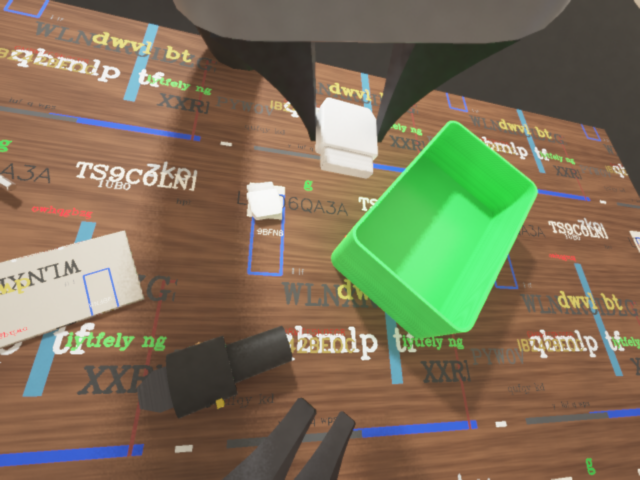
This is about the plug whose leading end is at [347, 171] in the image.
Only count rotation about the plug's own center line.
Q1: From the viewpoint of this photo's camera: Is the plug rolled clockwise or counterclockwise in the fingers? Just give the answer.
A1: clockwise
